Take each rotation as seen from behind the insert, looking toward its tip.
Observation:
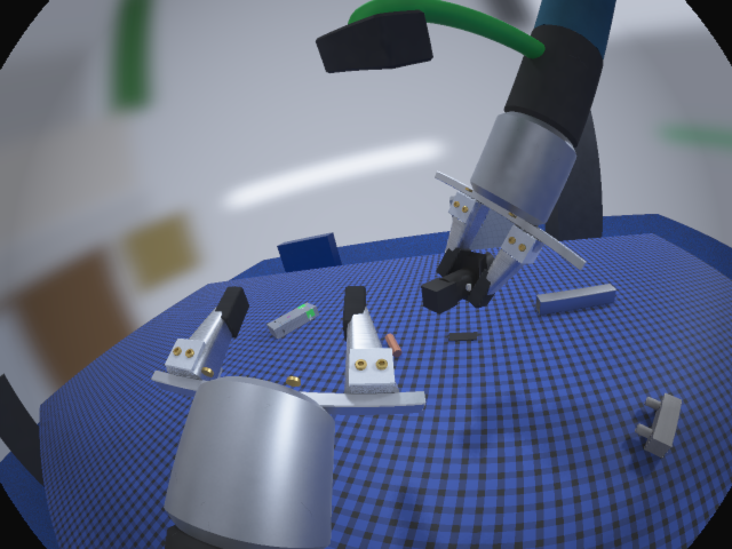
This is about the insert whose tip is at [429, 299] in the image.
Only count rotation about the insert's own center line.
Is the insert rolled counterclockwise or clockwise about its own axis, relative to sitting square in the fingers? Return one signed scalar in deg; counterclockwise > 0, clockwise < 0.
-26
